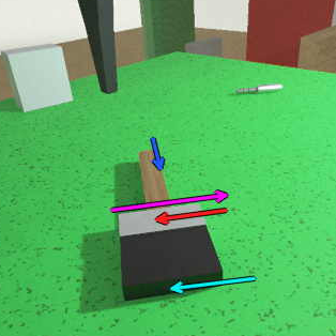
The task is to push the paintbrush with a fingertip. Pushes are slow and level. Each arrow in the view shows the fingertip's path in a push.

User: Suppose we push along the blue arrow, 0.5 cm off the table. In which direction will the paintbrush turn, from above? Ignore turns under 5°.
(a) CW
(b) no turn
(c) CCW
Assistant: b
